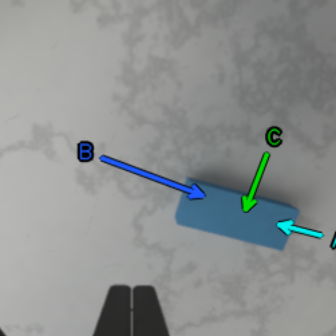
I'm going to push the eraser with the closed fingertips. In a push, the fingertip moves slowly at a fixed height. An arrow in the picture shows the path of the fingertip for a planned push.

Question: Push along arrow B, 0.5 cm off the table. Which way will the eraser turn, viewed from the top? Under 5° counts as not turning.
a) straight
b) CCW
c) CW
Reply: a
